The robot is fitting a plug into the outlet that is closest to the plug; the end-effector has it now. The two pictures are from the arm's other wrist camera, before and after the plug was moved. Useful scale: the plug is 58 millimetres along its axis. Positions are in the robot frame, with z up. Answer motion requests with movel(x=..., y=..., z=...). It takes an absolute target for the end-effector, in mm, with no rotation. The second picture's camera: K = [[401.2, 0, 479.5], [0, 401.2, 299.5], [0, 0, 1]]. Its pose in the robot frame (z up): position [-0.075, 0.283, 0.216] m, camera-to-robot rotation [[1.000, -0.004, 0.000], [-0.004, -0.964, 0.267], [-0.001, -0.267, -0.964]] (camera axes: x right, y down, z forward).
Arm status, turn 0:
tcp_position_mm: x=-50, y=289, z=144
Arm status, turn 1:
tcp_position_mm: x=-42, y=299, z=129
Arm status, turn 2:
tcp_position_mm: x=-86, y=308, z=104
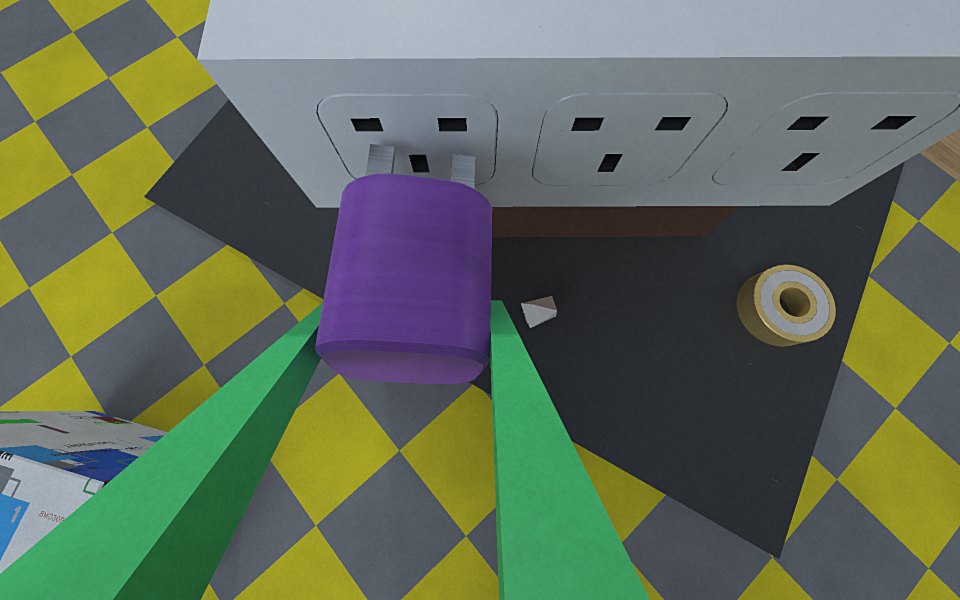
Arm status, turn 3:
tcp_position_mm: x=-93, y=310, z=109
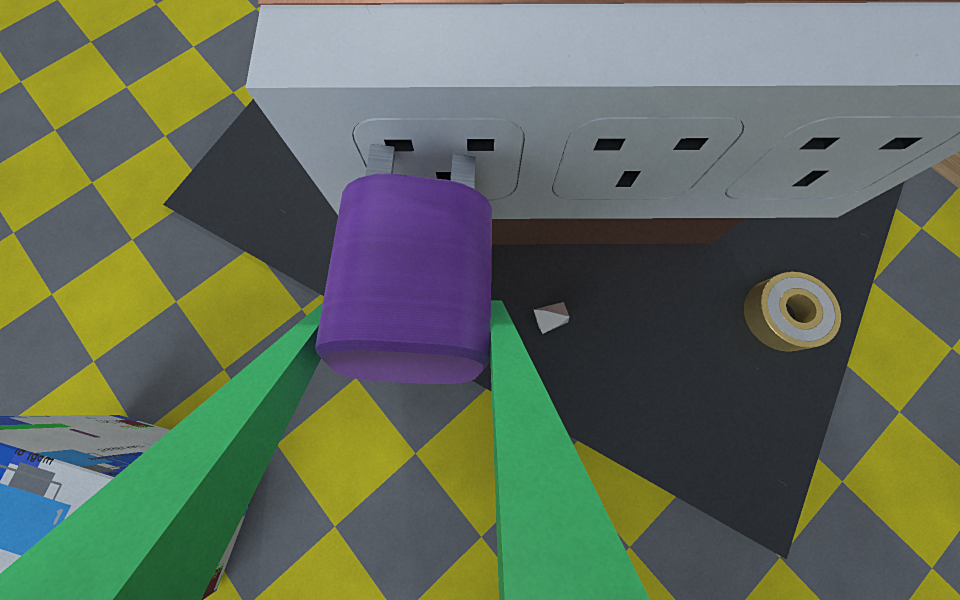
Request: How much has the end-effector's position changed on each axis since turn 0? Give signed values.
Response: x=-43, y=21, z=-35
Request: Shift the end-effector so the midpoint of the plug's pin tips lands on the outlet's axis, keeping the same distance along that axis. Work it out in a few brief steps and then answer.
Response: Now at x=-93, y=310, z=109
Move by x=6, y=0, z=2
x: -93 + 6 = -87
y: 310 + 0 = 310
z: 109 + 2 = 111
Final answer: movel(x=-87, y=310, z=111)
